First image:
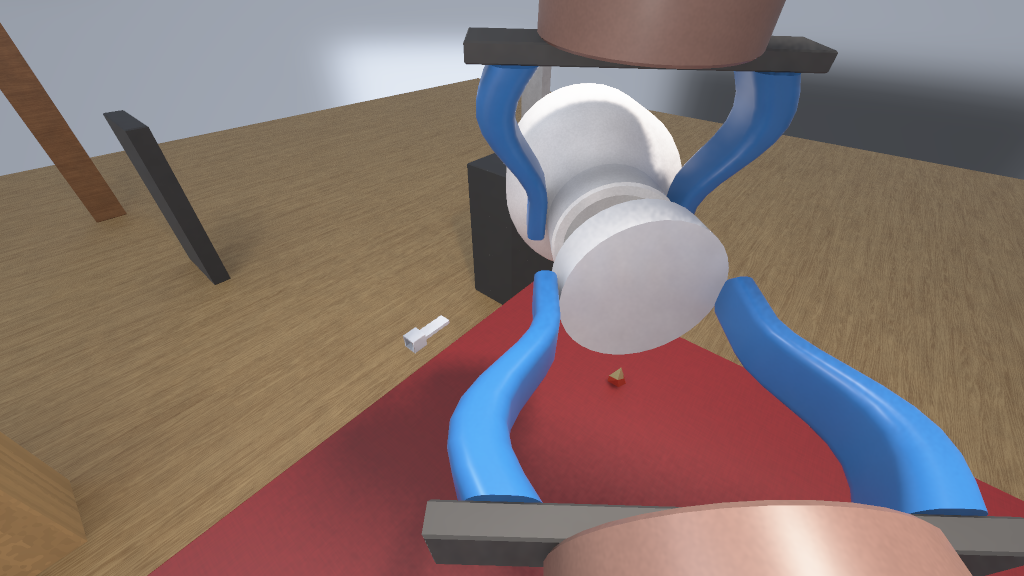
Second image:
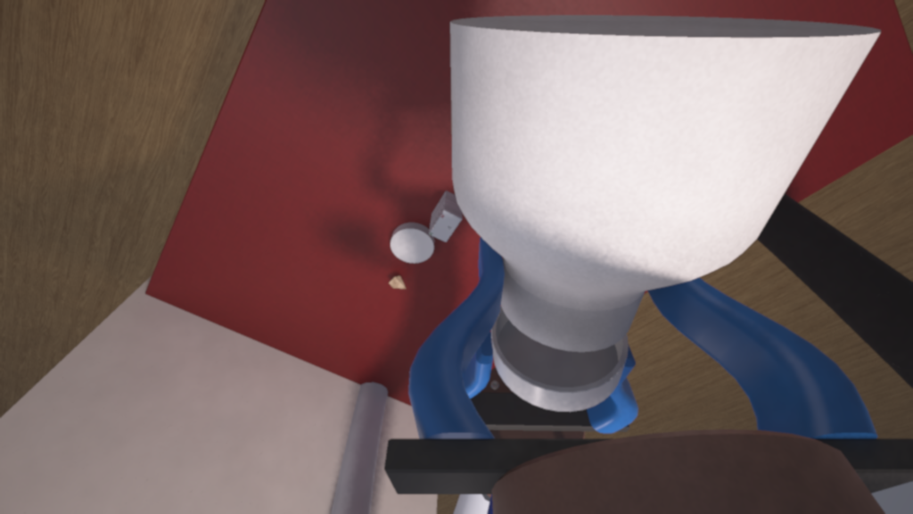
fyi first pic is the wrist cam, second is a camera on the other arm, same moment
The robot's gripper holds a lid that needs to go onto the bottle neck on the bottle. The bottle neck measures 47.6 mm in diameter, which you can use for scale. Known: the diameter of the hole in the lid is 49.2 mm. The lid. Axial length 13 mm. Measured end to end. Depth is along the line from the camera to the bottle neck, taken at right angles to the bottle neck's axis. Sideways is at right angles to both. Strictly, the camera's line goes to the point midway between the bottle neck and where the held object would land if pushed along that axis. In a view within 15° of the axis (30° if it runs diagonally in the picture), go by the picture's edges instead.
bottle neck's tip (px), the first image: (615, 244)
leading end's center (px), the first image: (628, 270)
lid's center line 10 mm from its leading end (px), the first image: (639, 289)
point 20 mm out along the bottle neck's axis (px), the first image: (629, 275)
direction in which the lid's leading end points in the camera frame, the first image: [-0.12, -0.60, 0.79]
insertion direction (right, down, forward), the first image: [-0.01, -0.58, 0.82]
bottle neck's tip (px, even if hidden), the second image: (563, 301)
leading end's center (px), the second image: (556, 330)
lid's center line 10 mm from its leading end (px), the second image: (555, 345)
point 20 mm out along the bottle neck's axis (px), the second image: (554, 336)
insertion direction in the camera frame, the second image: [0.00, -0.81, -0.58]
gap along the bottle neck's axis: 16.8 mm
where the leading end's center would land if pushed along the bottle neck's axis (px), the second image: (564, 300)
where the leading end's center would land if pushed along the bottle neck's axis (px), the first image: (616, 245)
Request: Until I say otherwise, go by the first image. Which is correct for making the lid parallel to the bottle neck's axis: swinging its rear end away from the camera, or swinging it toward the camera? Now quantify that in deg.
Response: 5.1 degrees toward
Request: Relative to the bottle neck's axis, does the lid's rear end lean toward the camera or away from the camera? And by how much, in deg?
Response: 5.1 degrees away
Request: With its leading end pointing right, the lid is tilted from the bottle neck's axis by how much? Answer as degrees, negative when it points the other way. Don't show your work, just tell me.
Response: -4.5
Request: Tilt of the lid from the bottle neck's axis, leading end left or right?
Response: left
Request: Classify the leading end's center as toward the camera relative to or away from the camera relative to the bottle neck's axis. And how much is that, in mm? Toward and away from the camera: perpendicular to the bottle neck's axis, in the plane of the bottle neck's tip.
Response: 0.6 mm away
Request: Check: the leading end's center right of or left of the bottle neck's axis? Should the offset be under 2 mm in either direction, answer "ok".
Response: ok
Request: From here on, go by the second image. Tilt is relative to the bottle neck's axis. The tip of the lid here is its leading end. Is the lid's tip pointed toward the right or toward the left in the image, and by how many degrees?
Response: Toward the left, 5.1°
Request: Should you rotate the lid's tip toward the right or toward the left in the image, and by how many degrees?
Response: Toward the right, 5.1°
